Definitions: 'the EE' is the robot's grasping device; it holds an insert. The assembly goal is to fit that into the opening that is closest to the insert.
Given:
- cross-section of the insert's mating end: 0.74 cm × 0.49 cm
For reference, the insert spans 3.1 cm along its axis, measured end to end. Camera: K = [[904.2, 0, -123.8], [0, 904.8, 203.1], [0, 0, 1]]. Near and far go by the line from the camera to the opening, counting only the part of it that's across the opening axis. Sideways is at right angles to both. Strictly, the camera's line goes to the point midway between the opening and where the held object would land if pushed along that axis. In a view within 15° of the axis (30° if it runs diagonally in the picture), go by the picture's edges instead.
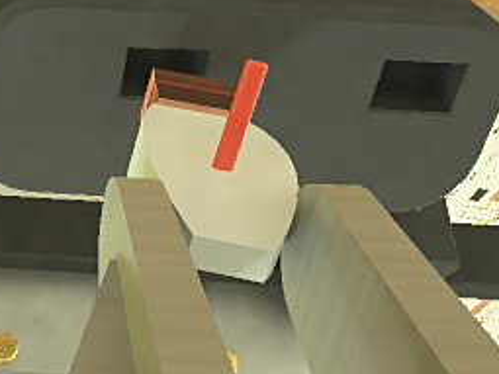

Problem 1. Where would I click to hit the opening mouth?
[164, 74]
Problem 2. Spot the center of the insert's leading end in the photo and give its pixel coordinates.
[185, 97]
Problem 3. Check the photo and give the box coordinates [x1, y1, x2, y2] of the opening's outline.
[120, 48, 209, 100]
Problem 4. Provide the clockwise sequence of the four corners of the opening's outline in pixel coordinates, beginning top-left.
[128, 48], [209, 52], [198, 100], [120, 96]
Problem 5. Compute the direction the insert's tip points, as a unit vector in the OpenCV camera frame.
[0.20, -0.45, 0.87]
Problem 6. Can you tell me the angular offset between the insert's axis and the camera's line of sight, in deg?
21 degrees
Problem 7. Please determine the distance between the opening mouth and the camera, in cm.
9.4 cm
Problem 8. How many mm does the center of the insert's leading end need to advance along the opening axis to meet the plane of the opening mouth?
3.2 mm
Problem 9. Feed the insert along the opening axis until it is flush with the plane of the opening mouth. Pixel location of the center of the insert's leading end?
[178, 83]
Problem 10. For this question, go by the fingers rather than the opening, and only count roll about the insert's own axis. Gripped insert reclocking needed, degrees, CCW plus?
+8°
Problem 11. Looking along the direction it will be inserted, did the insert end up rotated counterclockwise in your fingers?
No
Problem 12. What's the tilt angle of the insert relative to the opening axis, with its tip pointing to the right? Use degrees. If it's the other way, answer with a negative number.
3
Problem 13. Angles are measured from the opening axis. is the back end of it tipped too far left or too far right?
left
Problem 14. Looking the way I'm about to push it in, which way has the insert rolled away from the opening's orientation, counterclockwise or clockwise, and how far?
Clockwise, 5°.
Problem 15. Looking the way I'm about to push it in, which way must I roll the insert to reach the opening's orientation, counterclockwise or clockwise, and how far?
Counterclockwise, 5°.
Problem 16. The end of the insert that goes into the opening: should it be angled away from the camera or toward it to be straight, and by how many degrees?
Toward the camera, 9°
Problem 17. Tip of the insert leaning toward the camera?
No
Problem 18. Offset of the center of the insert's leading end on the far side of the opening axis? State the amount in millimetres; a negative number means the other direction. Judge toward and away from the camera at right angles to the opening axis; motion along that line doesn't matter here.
1.5
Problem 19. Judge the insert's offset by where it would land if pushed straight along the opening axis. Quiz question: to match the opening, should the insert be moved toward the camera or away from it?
Toward it
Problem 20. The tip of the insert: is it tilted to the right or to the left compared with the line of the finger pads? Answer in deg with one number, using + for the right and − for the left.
6
